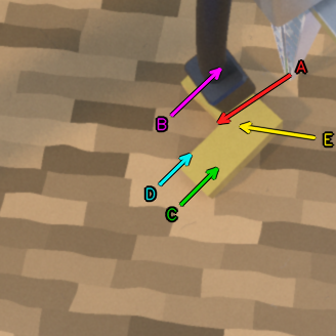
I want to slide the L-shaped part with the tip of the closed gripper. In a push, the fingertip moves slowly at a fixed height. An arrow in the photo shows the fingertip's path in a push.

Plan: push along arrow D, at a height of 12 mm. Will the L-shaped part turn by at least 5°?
No.
